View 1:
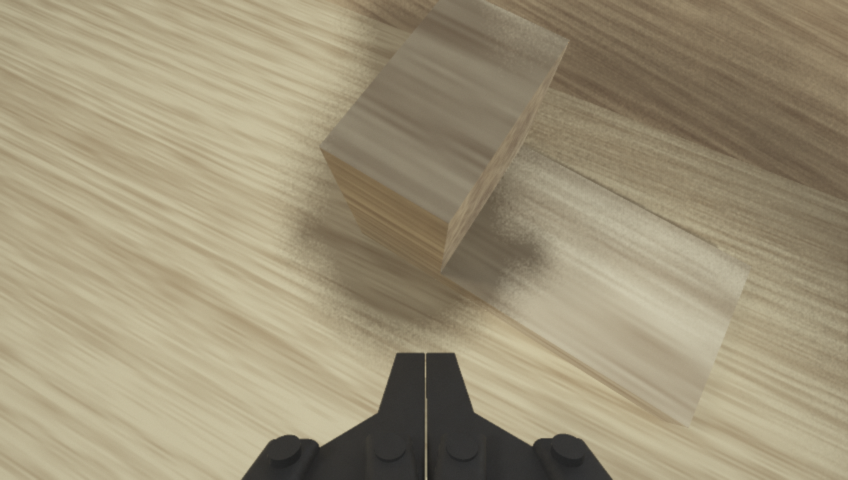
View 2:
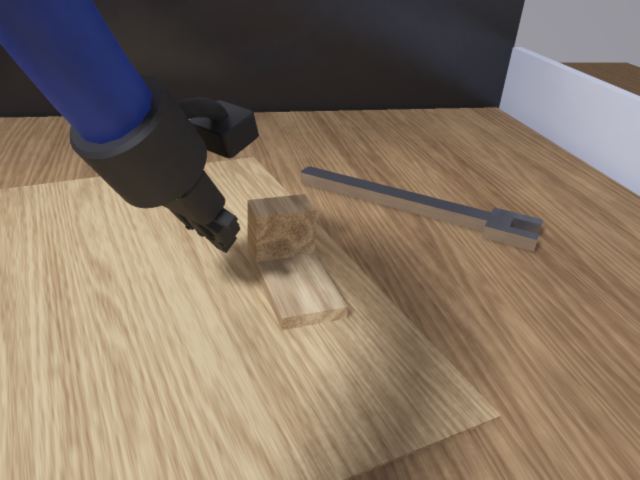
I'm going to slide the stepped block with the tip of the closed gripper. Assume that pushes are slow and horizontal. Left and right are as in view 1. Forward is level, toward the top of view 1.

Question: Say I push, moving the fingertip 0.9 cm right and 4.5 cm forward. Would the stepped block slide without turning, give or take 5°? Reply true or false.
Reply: false

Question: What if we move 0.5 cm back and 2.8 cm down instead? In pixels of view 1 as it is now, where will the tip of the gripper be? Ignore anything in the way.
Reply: (425, 395)

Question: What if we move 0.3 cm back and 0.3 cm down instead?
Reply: (425, 397)

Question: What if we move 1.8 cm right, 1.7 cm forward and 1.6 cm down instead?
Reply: (491, 315)

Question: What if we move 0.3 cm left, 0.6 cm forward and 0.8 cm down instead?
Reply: (413, 357)

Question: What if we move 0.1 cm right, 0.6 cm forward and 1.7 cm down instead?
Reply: (427, 355)
